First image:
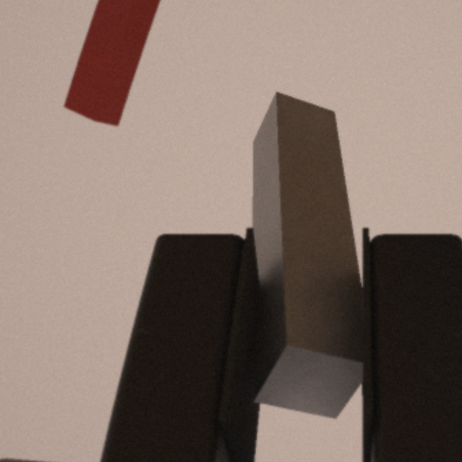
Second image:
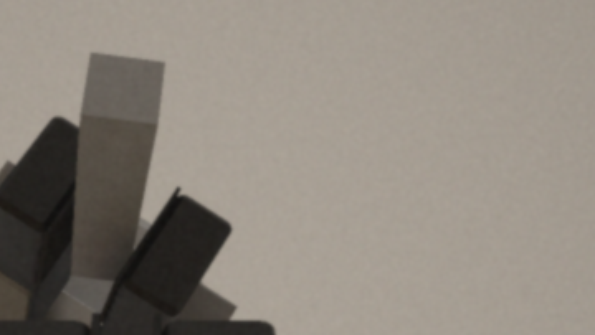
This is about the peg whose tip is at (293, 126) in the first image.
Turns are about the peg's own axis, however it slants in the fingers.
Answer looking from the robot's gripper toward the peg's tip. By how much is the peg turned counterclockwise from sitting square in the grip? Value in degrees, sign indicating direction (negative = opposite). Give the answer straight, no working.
-25
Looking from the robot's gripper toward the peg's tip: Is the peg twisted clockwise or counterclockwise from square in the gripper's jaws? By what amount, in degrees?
Clockwise, 25°
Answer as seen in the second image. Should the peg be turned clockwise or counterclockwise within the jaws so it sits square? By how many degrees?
Clockwise, 25°
